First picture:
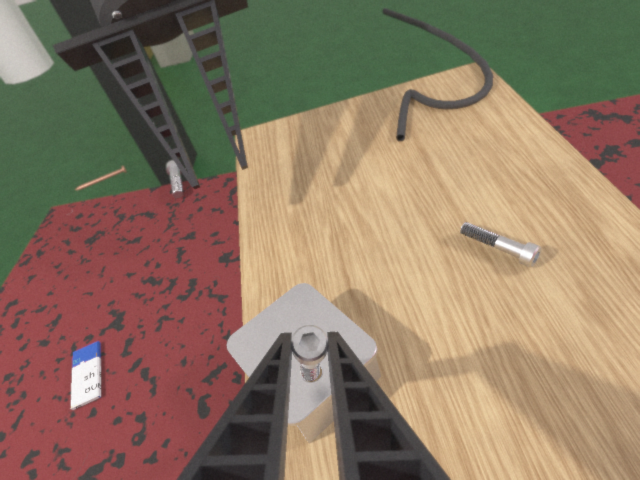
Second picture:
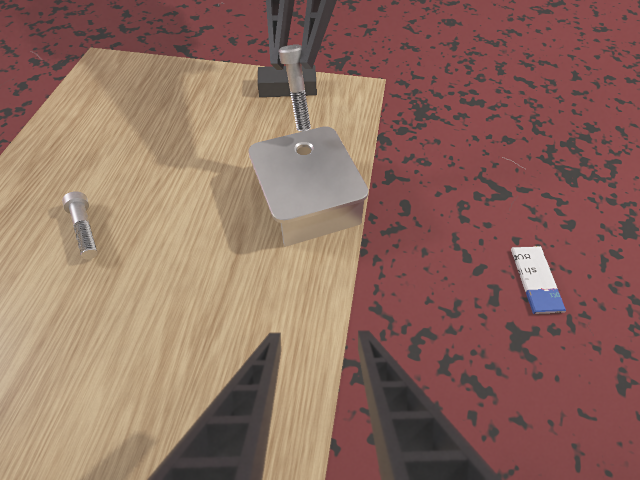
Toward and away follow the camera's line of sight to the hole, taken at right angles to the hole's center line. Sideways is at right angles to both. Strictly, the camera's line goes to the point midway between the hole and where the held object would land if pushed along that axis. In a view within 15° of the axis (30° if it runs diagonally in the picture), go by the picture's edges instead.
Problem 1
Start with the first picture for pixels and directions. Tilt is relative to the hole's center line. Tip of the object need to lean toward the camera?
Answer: Yes
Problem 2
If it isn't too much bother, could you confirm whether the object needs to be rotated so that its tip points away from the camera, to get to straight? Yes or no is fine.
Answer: No
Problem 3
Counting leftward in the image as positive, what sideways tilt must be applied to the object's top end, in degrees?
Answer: 6°
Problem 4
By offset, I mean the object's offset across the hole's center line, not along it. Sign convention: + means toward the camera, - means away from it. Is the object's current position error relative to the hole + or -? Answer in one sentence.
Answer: The error is +.
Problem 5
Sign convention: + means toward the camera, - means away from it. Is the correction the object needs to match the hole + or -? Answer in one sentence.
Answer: The correction is -.
